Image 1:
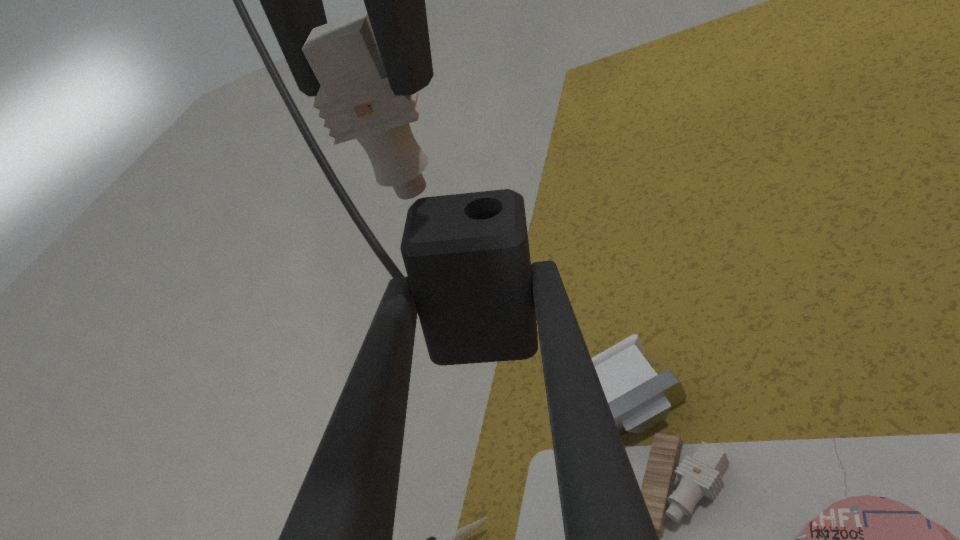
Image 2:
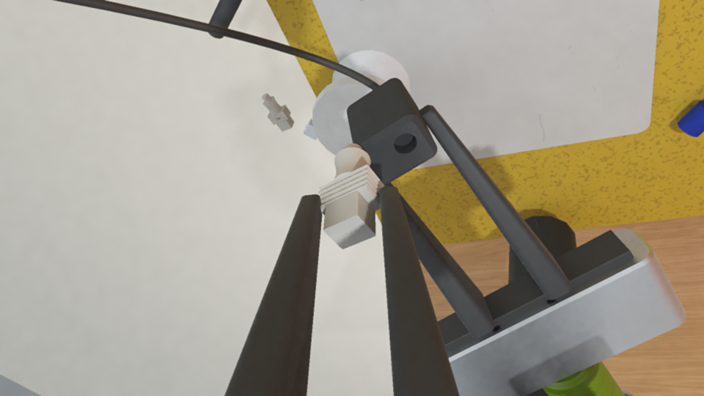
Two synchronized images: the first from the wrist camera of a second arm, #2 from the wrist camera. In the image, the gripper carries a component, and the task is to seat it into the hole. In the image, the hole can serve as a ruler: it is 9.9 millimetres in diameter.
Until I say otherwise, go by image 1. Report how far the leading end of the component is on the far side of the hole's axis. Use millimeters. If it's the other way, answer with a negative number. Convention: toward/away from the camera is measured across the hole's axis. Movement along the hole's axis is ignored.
14
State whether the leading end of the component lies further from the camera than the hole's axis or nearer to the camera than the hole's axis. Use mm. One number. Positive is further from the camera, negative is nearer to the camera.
14
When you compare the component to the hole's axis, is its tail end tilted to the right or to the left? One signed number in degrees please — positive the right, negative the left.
-10.4
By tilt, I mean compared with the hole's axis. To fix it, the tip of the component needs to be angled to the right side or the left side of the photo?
It needs to be angled to the left side.
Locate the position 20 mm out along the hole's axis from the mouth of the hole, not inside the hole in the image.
x=472, y=138
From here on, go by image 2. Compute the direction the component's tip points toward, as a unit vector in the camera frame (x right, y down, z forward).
[0.03, -0.69, 0.72]
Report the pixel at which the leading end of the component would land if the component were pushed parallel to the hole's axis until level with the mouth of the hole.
x=352, y=150
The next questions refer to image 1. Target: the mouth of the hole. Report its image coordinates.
x=483, y=208
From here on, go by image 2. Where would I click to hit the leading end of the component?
x=352, y=151
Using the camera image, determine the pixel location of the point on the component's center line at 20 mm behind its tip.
x=351, y=182
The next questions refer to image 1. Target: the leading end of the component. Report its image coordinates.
x=411, y=189
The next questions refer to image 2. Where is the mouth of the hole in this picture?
x=405, y=143
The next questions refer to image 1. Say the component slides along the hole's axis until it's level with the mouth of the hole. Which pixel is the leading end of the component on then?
x=412, y=192
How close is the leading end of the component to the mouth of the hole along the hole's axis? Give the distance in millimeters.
1 mm
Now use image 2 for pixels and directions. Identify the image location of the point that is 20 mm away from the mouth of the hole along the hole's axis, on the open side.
x=415, y=169
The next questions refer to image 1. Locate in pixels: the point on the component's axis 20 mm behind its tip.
x=382, y=127
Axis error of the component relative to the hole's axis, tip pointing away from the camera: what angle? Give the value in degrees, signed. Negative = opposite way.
0.7
